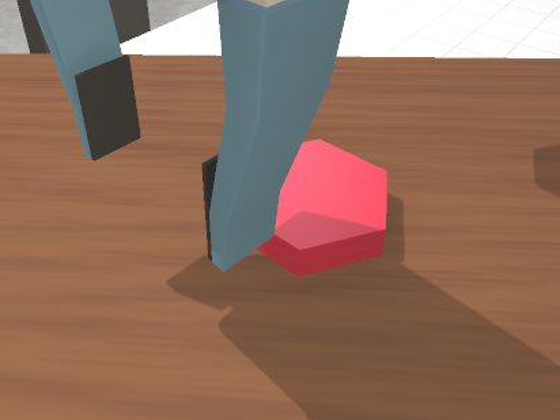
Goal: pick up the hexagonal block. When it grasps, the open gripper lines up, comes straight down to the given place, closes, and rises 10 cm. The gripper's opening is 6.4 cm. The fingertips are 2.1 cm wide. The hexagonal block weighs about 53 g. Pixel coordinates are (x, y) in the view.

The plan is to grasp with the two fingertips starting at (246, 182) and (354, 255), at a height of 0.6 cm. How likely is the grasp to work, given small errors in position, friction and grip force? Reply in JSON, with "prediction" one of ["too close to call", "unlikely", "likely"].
{"prediction": "unlikely"}
